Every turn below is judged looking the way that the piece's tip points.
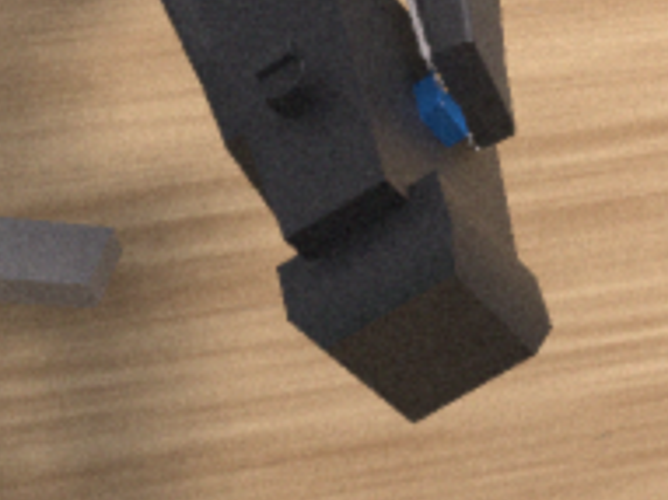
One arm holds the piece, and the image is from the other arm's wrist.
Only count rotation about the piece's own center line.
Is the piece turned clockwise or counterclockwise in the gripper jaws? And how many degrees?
Clockwise, 11.0°

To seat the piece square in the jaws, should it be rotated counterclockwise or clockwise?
Counterclockwise
